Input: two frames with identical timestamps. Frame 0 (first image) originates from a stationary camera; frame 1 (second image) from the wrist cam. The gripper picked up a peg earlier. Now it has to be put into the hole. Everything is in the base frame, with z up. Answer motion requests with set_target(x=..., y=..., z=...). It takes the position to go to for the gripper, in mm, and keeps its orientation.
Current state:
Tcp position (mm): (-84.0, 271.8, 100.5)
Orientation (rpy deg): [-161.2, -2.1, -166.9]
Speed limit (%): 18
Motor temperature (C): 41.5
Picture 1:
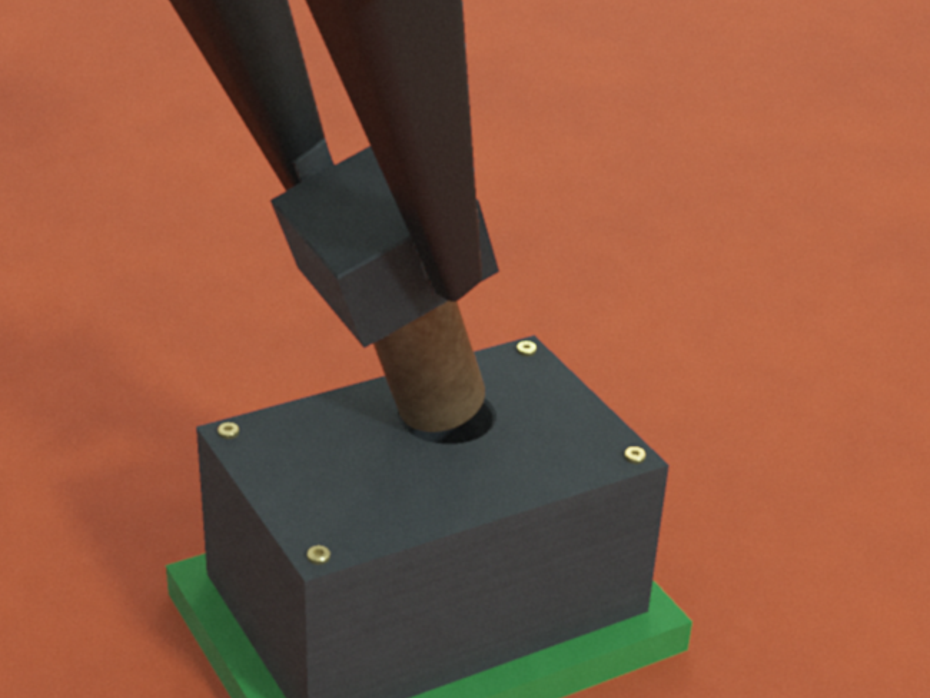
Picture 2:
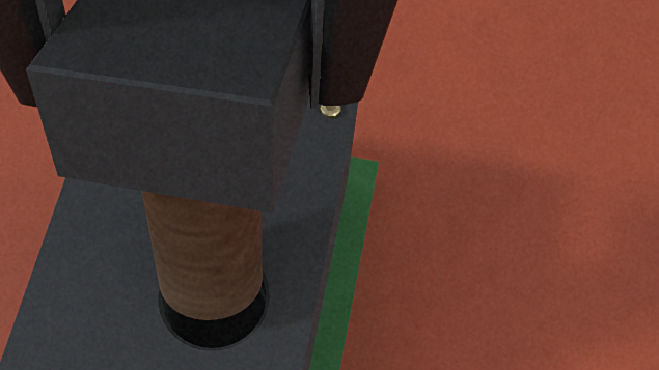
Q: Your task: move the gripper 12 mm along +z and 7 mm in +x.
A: set_target(x=-77.0, y=271.8, z=112.5)
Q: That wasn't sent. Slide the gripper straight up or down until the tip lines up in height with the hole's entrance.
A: set_target(x=-84.0, y=271.8, z=96.5)
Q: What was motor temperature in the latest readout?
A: 41.5 C
